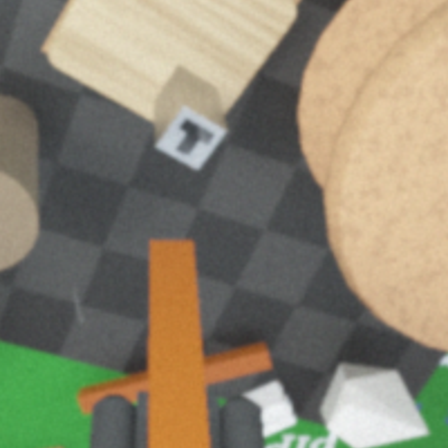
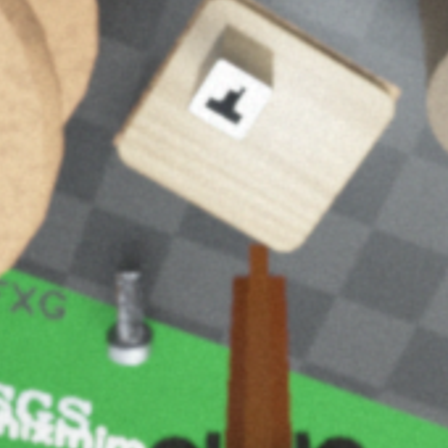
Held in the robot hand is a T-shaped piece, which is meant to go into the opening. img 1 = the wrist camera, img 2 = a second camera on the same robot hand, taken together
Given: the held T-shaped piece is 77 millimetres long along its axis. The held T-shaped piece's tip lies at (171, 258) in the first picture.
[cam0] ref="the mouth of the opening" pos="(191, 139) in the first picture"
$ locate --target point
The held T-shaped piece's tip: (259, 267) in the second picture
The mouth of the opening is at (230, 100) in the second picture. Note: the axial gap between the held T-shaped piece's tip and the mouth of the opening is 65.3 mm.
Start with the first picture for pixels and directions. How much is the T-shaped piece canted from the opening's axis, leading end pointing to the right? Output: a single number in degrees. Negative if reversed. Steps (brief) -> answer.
Leading end at (171, 258)
50 mm back along its center line: (177, 434)
If it were straight, that would be at (183, 442)
The difference has a component of 4.5 px to the left
At about 6.35 px/mm, that's 4.5 / 6.35 = 0.7 mm
Its rear end leans asin(0.7 / 50) = 1° that way, so its leading end points to the right
=> 1

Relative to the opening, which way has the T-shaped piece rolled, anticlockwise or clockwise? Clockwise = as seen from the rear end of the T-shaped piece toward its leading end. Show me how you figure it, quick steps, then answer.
Across its leading end, its midline runs from (150, 258) to (192, 258)
Matched to the opening, that would run from (153, 248) to (188, 267)
So it's rolled about 32° anticlockwise
=> anticlockwise

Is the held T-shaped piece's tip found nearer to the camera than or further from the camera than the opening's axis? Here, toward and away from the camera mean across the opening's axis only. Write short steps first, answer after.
The first picture: leading end at (171, 258), opening at (191, 139)
The second picture: leading end at (259, 267), opening at (230, 100)
Let g be the gap along the axis, d the offset away from the first picture's camera, and s the offset to the right in the first picture
s ≈ -7.6 mm
In the first picture it looks 24.1 mm out along the axis: 0.46 g + 0.89 d + 0.03 s = 24.1
In the second picture it looks 27.0 mm out along the axis: 0.35 g - 0.91 d + 0.23 s = 27.0
Solving: g = 65.4 mm, d = -6.5 mm
=> nearer

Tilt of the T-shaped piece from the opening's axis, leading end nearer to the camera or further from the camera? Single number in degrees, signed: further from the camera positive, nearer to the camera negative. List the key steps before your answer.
Leading end at (171, 258)
50 mm back along its center line: (177, 434)
If it were straight, that would be at (183, 442)
The difference has a component of 8.9 px nearer to the camera
At about 4.37 px/mm, that's 8.9 / 4.37 = 2.0 mm
Its rear end leans asin(2.0 / 50) = 2° that way, so its leading end points further from the camera
=> 2

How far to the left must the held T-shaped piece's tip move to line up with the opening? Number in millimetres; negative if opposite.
-7.6

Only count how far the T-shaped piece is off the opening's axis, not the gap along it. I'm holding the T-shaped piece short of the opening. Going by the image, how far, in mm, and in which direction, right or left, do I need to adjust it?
7.6 mm, right
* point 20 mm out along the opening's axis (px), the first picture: (195, 174)
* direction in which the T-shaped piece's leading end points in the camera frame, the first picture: [0.00, -0.51, 0.86]
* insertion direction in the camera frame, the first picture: [-0.02, -0.55, 0.84]
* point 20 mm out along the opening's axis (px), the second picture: (225, 133)
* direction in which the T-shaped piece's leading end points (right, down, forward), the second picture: [0.02, -0.32, 0.95]
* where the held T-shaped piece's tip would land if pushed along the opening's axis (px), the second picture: (265, 122)
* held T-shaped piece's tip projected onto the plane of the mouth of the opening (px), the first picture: (162, 122)
